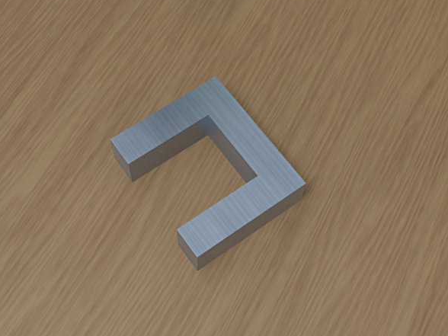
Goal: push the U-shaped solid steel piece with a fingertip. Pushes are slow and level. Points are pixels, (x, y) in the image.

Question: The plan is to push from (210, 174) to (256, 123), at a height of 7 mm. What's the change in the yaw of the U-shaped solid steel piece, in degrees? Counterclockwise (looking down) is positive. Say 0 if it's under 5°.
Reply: 0
